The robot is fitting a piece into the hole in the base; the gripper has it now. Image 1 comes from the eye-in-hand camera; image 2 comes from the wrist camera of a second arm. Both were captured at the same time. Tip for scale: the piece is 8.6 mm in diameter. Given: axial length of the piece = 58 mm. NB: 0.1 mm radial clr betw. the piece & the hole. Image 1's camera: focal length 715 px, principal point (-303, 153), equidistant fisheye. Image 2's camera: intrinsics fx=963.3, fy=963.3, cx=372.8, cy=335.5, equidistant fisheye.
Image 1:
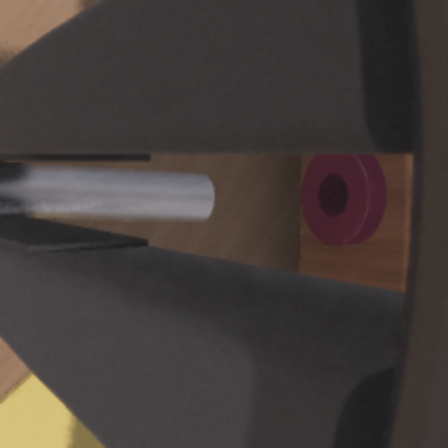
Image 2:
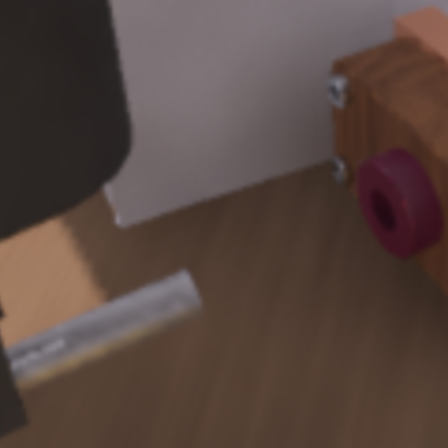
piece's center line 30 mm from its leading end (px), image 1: (59, 191)
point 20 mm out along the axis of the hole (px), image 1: (272, 196)
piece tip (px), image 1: (199, 198)
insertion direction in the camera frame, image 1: [1.00, 0.02, -0.01]
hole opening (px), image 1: (333, 195)
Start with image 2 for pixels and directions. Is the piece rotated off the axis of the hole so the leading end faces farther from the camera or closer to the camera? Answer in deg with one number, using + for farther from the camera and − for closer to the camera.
-2
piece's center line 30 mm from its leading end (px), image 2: (36, 360)
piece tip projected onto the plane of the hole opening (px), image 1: (333, 195)
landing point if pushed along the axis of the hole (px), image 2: (382, 210)
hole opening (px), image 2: (382, 210)
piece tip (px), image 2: (193, 293)
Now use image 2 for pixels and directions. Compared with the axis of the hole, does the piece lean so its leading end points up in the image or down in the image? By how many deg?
down, 1°
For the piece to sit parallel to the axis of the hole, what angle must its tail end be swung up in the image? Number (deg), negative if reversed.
-1
